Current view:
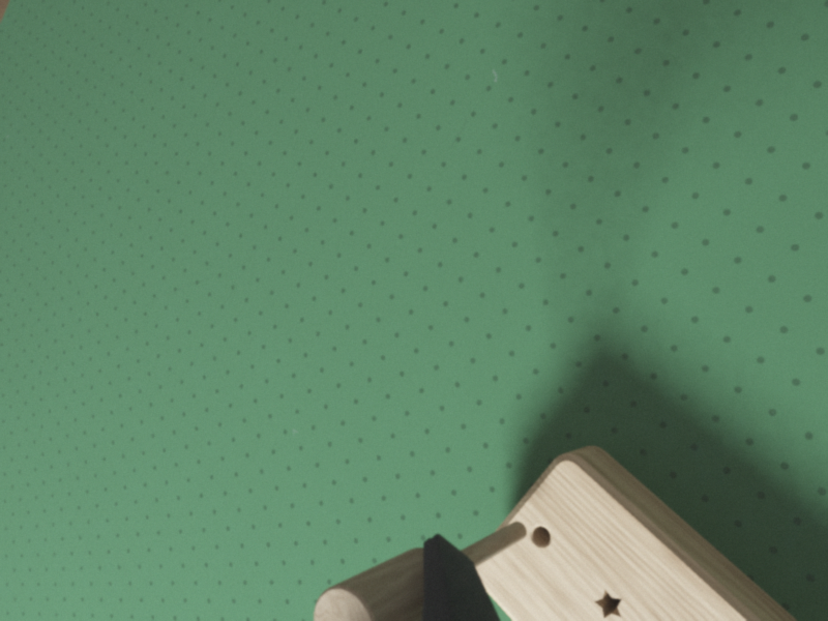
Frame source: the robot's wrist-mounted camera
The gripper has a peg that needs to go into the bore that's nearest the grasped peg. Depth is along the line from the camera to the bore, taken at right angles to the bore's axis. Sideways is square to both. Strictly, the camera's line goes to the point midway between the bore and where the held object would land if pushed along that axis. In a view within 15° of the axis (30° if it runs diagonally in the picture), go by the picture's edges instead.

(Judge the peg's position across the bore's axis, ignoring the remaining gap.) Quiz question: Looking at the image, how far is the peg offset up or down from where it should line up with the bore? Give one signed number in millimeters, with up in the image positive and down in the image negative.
+4 mm
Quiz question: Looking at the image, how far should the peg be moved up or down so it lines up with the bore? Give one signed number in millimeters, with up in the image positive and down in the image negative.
-4 mm
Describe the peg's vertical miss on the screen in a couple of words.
Too far up
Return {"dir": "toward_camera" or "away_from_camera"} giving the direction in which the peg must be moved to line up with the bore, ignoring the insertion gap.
{"dir": "toward_camera"}
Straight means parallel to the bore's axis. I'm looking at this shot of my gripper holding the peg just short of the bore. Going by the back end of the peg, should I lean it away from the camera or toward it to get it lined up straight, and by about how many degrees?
Toward the camera, 5°
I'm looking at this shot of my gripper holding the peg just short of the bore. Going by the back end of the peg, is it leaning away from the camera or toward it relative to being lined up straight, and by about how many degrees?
Away from the camera, 5°
